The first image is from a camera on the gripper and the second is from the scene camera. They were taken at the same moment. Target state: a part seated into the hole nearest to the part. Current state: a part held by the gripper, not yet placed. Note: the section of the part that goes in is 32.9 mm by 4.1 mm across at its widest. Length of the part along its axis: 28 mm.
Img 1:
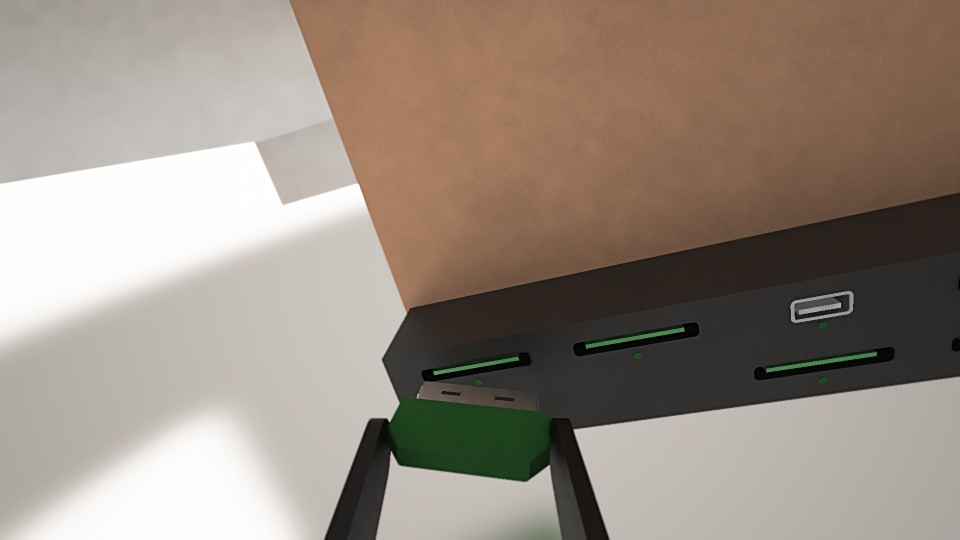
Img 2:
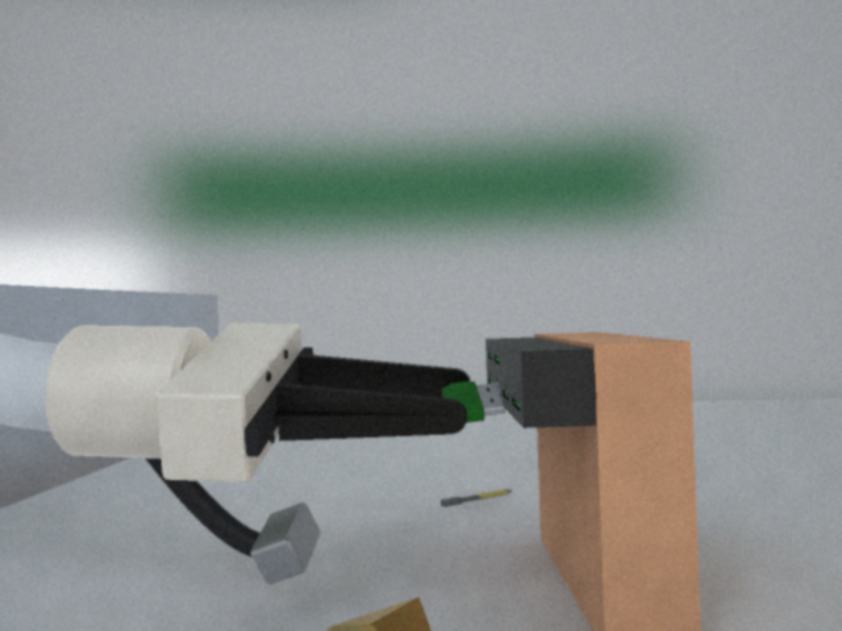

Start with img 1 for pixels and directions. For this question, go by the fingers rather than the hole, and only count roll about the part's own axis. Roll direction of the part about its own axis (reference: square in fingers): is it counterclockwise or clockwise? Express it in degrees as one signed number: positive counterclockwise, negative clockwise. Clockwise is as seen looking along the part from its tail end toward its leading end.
-1

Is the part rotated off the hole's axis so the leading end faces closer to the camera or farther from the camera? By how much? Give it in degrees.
4° farther

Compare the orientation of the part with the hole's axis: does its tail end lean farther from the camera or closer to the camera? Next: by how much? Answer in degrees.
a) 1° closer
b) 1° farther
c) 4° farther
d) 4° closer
d

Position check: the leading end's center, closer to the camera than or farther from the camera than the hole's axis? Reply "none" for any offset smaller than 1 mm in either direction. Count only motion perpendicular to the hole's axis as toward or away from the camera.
farther

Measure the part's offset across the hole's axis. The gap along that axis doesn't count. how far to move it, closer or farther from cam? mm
closer, 2 mm

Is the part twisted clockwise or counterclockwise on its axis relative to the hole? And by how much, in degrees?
16° clockwise

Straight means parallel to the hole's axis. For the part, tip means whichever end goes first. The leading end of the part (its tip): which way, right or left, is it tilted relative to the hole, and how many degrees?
Right, 3°

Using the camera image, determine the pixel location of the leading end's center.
[479, 392]

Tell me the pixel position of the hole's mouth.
[474, 367]

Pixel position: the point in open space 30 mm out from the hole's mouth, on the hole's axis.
[459, 442]

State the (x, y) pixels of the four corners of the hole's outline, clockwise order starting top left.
[420, 370], [528, 351], [532, 364], [424, 382]

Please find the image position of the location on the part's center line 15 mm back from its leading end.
[471, 426]

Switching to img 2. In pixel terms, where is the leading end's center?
[500, 397]

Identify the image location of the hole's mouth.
[516, 404]

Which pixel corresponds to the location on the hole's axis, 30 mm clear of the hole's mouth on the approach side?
[455, 406]

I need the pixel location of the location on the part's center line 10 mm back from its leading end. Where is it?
[480, 400]

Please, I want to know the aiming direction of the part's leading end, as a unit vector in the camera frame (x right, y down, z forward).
[0.99, -0.11, 0.02]

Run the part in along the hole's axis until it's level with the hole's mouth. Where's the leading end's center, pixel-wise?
[515, 397]

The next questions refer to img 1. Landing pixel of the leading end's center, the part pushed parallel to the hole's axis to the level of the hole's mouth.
[482, 376]

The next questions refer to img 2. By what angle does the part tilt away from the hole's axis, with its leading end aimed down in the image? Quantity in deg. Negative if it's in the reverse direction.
-5

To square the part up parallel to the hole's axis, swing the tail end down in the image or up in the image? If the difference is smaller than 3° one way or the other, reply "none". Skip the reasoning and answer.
up
